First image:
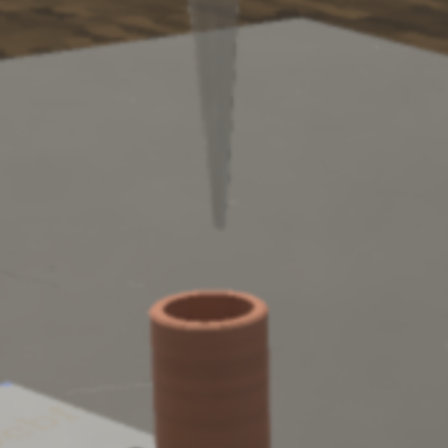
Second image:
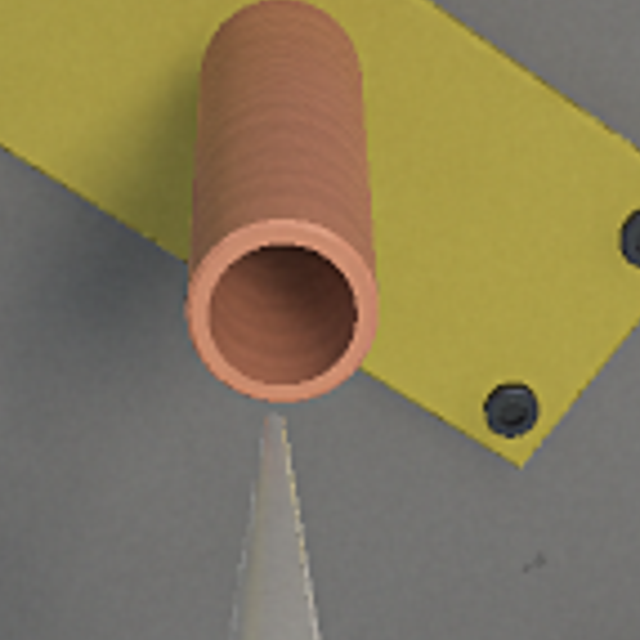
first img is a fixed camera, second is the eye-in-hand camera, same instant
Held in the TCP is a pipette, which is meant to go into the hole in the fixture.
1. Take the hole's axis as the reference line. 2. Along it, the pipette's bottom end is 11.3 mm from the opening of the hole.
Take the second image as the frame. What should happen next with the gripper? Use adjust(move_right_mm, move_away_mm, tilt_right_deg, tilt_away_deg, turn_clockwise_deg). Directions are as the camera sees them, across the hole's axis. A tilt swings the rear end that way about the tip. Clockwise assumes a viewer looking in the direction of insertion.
adjust(0.7, -2.9, 0, 0, 0)
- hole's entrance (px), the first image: (208, 307)
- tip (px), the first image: (220, 227)
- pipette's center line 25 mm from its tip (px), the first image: (214, 27)
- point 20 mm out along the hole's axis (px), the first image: (203, 154)
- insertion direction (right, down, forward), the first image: [0.06, 0.94, 0.33]
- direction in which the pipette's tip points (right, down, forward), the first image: [0.06, 0.94, 0.33]
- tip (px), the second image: (273, 423)
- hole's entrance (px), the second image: (282, 316)
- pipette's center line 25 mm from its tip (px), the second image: (274, 611)
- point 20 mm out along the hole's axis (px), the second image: (283, 448)
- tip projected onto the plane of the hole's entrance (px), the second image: (273, 351)
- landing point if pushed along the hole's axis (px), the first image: (222, 313)
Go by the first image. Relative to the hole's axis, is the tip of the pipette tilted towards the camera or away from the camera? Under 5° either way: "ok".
ok
